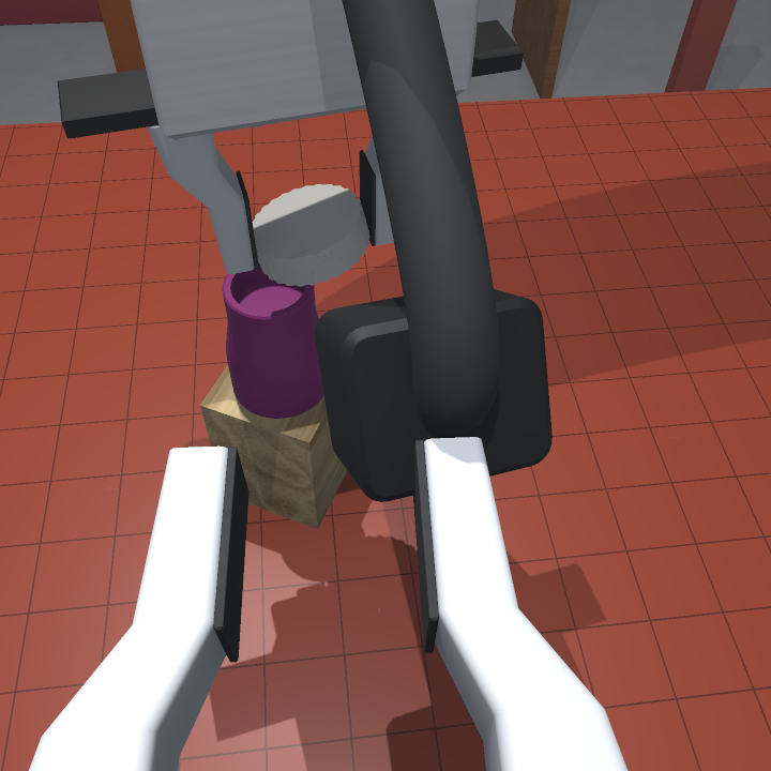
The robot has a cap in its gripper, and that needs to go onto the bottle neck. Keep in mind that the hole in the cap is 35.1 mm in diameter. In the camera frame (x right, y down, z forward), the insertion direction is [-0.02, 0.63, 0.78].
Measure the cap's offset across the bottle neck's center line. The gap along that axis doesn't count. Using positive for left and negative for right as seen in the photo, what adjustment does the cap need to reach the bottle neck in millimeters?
+18 mm
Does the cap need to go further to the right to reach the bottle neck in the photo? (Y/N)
N
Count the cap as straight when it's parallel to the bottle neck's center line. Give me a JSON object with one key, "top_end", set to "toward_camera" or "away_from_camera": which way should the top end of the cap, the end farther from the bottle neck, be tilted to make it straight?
{"top_end": "toward_camera"}
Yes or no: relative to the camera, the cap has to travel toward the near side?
No
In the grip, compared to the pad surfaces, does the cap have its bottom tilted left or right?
right
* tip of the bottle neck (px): (268, 284)
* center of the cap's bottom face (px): (314, 247)
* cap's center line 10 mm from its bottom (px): (306, 224)
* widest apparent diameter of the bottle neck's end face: 88 px
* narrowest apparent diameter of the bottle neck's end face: 61 px
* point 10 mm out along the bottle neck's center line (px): (265, 265)
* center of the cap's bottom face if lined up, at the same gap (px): (260, 230)
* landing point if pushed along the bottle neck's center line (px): (318, 301)
